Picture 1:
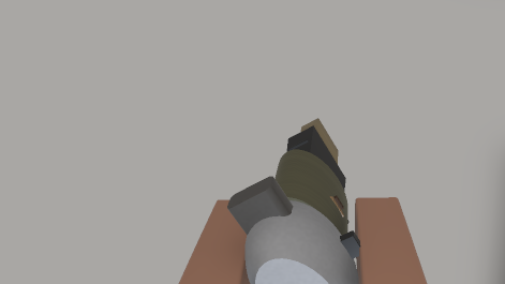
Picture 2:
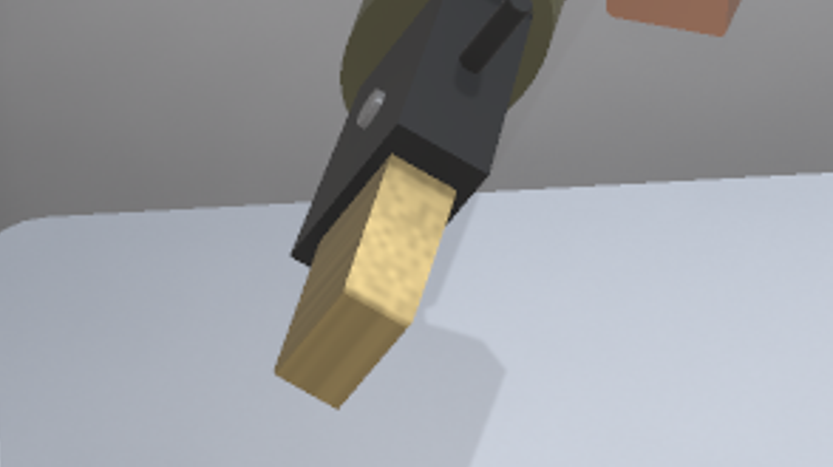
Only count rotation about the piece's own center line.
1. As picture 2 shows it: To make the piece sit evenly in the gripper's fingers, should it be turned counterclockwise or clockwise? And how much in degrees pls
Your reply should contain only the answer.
counterclockwise, 28.5 degrees
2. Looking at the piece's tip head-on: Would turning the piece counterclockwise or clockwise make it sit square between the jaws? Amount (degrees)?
counterclockwise, 28.5 degrees
